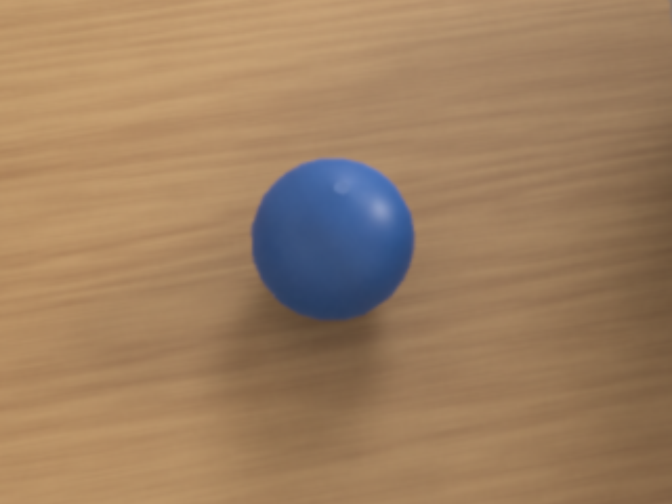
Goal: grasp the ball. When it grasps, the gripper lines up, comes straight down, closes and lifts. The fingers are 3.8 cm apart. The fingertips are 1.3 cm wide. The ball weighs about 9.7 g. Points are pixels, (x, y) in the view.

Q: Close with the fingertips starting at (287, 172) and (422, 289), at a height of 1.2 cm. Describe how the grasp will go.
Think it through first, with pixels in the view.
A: Way in: clear.
The fingers overlap it by 1.9 cm from their tips.
Width at the pads: 3.0 cm
Once gripped, the pads press on it head-on.
Weight: about 9.7 g
Center of mass: (331, 239), 0.7 cm horizontally from the middle of where it's gripped
The pads can hold that.
Answer: It's held firmly, and lifts cleanly.
